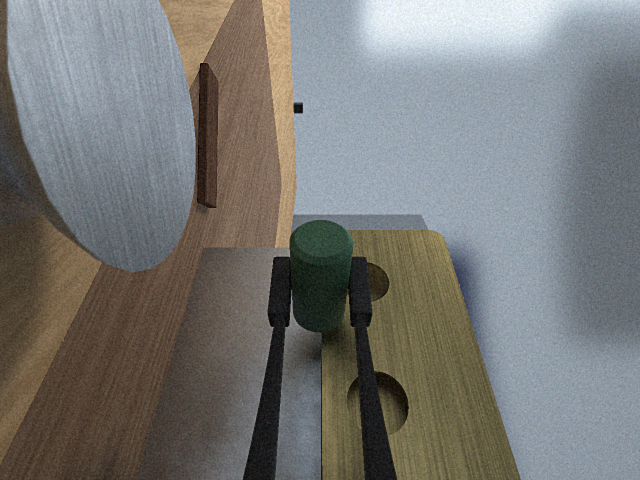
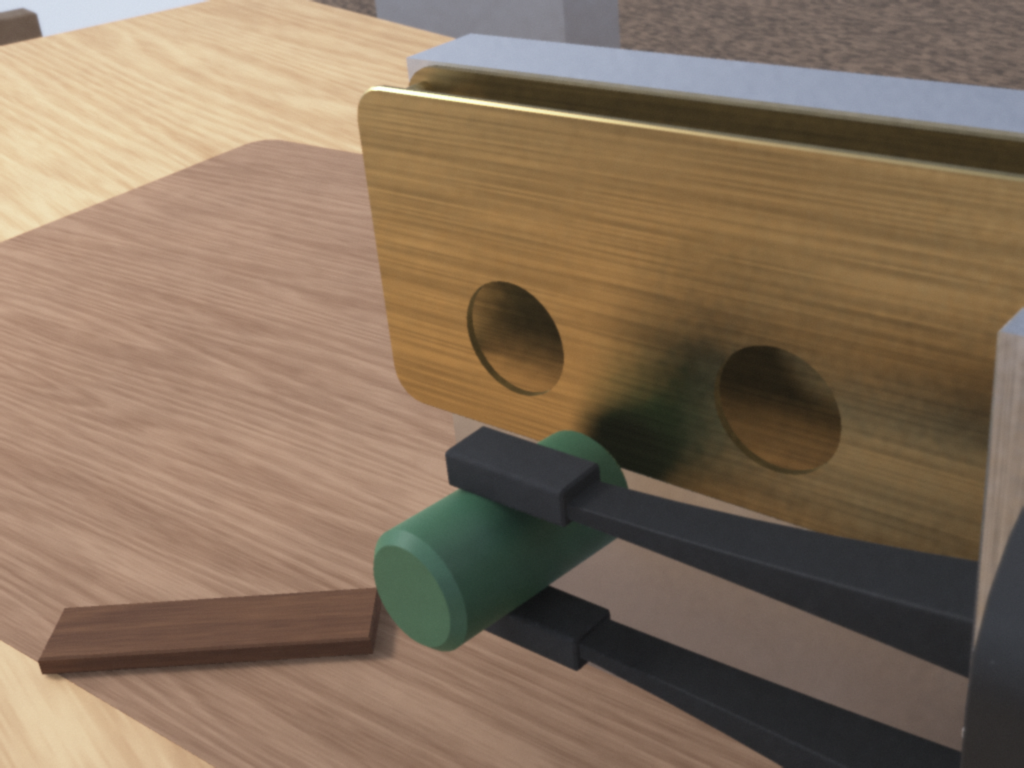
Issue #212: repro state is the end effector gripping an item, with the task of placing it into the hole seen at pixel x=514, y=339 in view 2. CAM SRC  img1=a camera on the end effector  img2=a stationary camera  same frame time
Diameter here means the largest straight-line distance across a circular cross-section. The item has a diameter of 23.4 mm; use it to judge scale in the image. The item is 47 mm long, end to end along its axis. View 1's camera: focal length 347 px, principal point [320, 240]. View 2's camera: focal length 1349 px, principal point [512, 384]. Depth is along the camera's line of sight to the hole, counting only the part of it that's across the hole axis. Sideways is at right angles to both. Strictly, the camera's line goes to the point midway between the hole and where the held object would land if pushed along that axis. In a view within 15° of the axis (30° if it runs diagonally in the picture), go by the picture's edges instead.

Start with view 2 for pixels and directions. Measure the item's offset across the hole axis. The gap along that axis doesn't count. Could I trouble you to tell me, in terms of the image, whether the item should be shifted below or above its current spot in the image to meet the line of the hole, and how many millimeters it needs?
Above, 31.2 mm

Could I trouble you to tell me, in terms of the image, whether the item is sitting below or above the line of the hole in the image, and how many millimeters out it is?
Below, 31.2 mm

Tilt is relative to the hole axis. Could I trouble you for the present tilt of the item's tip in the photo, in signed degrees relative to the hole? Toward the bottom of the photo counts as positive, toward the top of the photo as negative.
+4°

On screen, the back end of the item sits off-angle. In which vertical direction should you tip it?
Down

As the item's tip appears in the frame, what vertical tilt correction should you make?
Tip tilted up

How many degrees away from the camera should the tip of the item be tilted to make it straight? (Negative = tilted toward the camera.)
3°
